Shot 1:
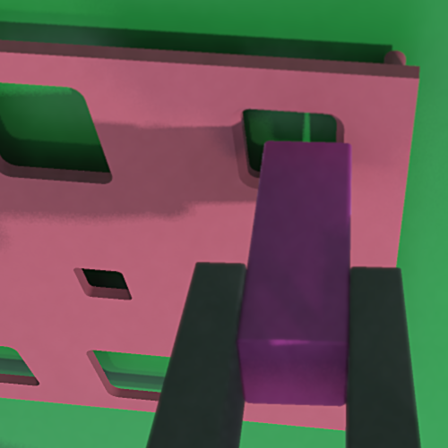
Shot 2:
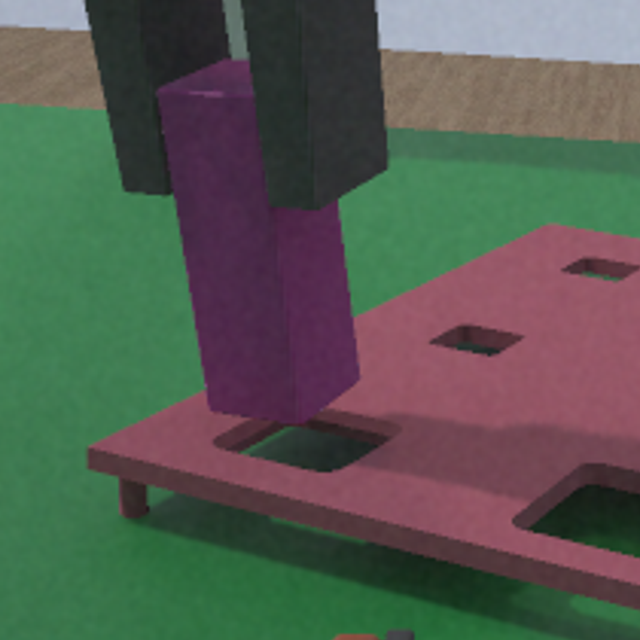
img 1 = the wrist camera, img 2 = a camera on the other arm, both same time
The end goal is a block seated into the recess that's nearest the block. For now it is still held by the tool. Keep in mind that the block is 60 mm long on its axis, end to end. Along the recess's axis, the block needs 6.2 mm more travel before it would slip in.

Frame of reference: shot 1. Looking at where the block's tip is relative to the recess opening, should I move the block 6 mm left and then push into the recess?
No. Swing the block's back end 3° left and 8° to the far side, pivoting on its tip. Then make that move, and slide it straight in.
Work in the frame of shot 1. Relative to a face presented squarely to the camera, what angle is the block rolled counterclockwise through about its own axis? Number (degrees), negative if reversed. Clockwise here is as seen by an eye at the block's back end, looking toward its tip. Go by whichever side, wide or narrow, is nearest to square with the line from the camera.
4
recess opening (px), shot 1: (289, 153)
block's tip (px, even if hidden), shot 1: (308, 175)
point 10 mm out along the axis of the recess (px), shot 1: (283, 183)
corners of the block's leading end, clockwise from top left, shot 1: (266, 141), (349, 143), (347, 207), (270, 205)
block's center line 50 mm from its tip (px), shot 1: (296, 335)
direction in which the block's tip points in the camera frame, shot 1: [0.03, -0.76, 0.65]
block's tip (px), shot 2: (286, 396)
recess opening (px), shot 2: (309, 435)
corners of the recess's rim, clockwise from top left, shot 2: (217, 443), (291, 403), (397, 427), (328, 469)
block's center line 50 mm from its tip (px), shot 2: (247, 132)
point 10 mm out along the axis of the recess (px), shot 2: (309, 383)
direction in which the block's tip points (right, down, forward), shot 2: [0.06, 0.93, 0.36]
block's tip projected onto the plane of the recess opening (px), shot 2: (285, 427)
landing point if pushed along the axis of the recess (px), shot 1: (311, 157)
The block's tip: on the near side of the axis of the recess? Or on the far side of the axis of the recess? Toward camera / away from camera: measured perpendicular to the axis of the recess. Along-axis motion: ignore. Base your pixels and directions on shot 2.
far side
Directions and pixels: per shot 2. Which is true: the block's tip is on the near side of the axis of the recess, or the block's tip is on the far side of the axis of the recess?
far side
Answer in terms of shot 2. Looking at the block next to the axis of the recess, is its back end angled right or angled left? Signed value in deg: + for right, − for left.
-8
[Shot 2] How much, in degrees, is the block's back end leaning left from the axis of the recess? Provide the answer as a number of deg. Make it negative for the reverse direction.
8
